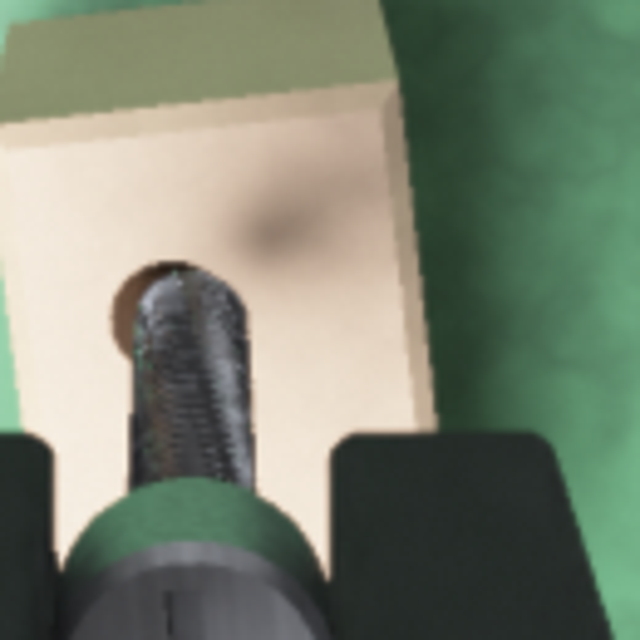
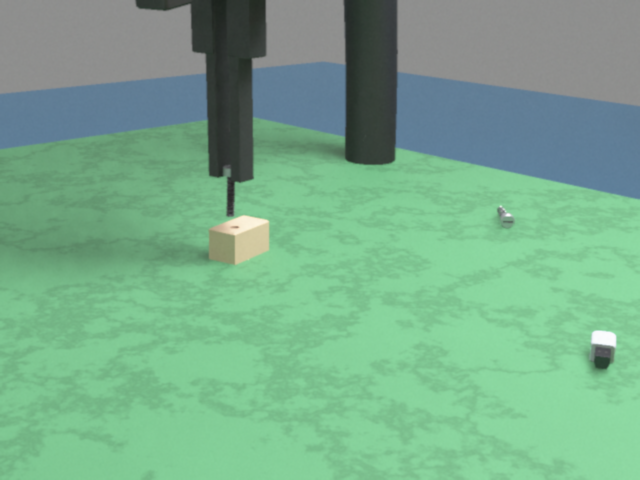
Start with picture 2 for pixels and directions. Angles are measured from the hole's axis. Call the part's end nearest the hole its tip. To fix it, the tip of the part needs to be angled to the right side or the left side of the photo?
It needs to be angled to the right side.

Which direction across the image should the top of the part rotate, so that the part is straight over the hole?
Left

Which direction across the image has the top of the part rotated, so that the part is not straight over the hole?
Right

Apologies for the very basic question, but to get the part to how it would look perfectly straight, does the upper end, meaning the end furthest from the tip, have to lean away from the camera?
No

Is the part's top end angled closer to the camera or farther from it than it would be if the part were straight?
It's angled farther from the camera.

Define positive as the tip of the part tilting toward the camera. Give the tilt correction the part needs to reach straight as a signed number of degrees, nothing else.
-2

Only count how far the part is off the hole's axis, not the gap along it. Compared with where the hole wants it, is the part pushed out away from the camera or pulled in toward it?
Pulled in

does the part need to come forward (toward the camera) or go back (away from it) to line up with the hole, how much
back, 1.4 mm

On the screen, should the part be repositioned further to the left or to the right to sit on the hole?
It should be repositioned further to the right.
